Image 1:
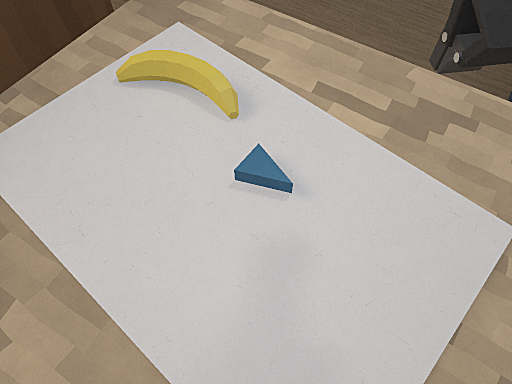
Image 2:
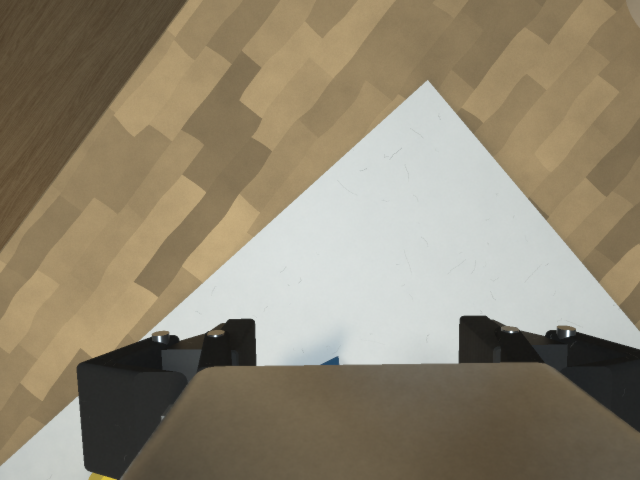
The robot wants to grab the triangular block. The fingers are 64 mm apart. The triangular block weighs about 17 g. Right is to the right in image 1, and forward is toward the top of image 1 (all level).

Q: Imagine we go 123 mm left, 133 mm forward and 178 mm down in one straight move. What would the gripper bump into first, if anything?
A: The banana
